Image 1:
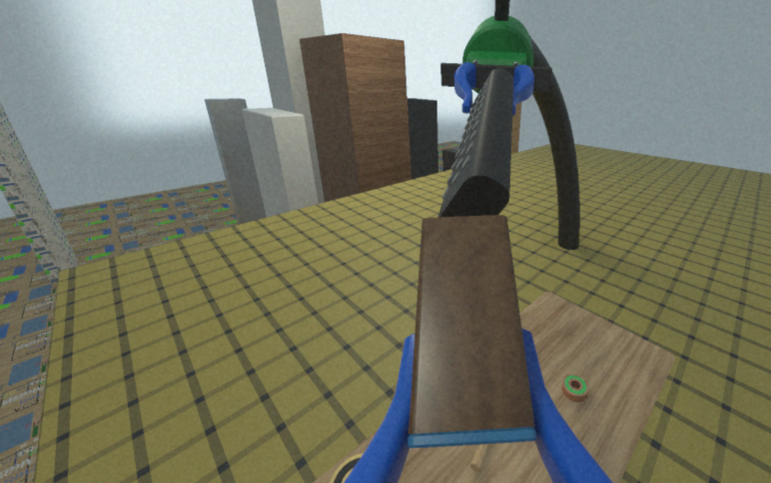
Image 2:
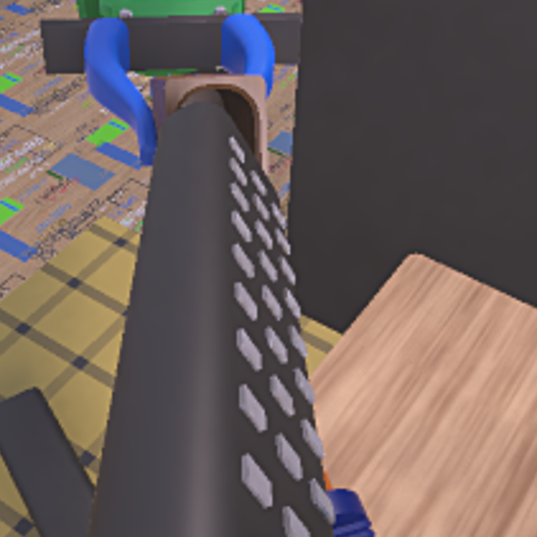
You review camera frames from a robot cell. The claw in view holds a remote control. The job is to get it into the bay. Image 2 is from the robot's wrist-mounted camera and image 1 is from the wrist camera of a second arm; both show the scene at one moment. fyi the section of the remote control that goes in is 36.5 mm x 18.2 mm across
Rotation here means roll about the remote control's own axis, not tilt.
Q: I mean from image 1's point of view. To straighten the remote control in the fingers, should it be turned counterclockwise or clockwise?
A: counterclockwise
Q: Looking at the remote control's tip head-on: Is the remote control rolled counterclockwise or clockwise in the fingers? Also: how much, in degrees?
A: clockwise, 29°
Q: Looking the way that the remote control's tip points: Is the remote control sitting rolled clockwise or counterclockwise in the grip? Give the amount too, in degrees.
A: counterclockwise, 29°
